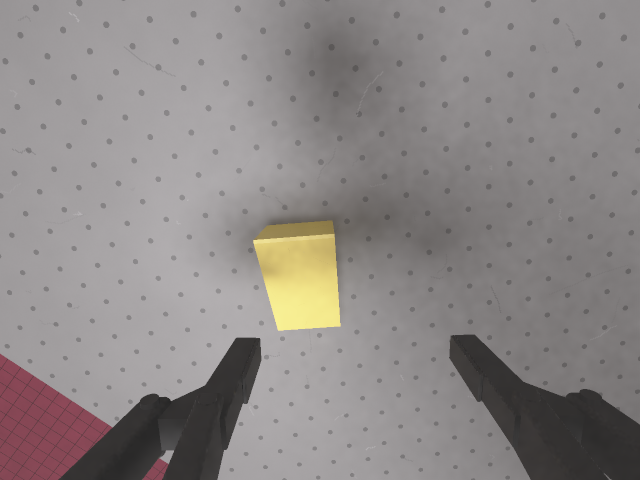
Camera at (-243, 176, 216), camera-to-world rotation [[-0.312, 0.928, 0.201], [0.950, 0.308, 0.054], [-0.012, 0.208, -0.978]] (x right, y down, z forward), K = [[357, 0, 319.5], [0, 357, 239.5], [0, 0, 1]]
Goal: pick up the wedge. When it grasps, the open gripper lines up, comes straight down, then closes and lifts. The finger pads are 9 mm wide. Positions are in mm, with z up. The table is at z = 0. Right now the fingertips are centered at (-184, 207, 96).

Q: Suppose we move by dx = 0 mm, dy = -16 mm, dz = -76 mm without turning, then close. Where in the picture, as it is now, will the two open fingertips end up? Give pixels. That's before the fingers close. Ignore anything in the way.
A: (257, 273) and (378, 271)

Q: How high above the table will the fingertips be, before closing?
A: 20 mm

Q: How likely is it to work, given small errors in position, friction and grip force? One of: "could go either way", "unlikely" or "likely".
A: likely

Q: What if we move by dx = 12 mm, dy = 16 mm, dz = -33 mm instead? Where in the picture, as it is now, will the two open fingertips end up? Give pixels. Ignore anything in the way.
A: (298, 345) and (446, 343)

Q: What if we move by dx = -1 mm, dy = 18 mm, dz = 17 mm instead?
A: (306, 388) and (521, 386)

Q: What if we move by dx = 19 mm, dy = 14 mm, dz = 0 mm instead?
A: (283, 402) and (465, 400)

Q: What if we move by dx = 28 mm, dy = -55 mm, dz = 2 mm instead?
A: (97, 373) and (283, 370)
